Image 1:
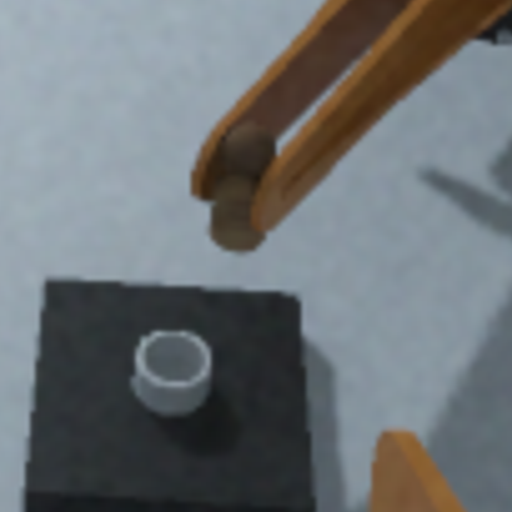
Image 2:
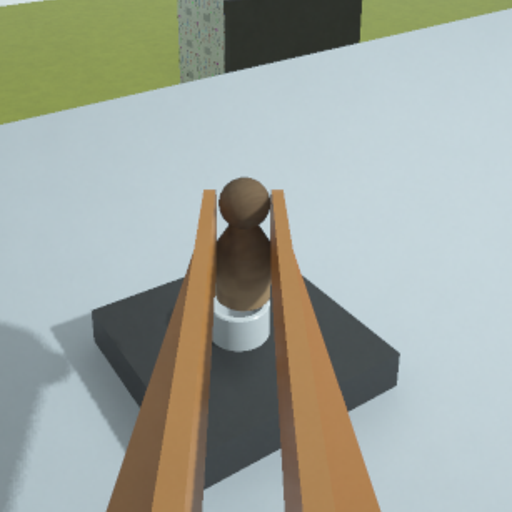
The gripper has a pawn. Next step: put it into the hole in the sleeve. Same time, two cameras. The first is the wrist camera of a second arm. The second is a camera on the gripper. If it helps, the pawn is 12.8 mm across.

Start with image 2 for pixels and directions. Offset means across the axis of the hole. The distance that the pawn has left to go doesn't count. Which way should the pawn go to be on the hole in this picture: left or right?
left

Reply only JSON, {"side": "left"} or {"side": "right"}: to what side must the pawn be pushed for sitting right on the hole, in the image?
{"side": "left"}

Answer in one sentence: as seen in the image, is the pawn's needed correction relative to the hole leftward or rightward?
Its needed correction is leftward.

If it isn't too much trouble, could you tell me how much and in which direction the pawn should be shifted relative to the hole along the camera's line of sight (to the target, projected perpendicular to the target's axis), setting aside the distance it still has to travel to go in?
24 mm away from the camera

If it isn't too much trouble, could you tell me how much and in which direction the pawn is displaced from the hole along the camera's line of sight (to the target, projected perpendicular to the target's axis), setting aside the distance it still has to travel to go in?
24 mm toward the camera
